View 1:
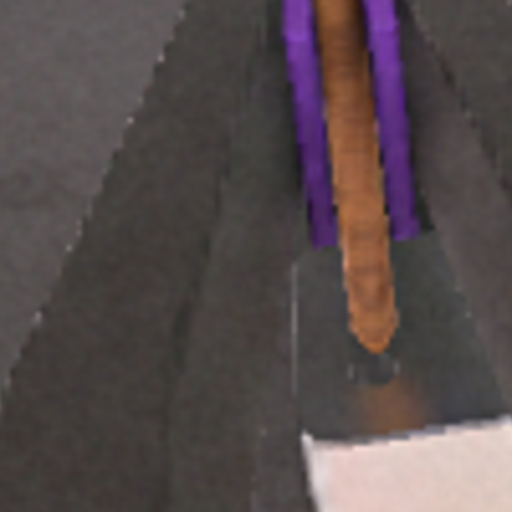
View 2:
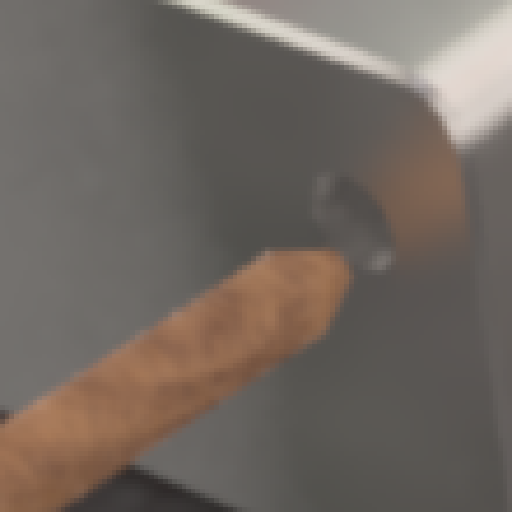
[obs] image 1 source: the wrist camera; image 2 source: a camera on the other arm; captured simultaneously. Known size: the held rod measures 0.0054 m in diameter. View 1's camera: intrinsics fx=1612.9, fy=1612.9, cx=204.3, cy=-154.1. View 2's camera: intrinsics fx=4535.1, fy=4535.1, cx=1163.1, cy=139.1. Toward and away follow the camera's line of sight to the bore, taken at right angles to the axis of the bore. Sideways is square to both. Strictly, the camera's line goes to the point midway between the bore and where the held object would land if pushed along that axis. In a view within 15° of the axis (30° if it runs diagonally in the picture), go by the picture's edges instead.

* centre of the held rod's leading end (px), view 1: (376, 346)
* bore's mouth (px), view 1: (373, 369)
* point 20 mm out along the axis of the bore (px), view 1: (346, 227)
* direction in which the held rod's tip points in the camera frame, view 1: [0.13, 0.93, 0.35]
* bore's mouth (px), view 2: (352, 222)
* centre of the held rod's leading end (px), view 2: (335, 267)
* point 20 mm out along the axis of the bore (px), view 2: (95, 407)
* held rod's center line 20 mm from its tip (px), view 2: (61, 447)
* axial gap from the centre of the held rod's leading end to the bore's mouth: 1.1 mm
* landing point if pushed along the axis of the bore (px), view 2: (349, 258)
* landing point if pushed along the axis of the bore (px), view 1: (377, 354)
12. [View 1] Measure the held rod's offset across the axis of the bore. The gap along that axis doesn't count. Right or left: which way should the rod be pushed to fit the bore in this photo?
It should be pushed to the left.
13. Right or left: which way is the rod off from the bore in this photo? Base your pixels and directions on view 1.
It's off to the right.
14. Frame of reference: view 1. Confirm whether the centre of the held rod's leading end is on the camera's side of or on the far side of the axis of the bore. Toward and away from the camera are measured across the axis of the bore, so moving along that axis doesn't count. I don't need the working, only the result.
far side
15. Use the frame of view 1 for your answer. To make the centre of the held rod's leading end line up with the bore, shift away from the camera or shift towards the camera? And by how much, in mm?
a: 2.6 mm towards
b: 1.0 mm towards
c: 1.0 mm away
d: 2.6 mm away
a
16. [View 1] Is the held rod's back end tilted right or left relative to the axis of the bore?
right
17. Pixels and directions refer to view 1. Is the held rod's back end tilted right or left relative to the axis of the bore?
right
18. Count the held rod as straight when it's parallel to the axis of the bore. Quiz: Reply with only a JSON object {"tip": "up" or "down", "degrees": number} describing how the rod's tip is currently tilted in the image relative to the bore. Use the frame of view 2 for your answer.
{"tip": "down", "degrees": 2}
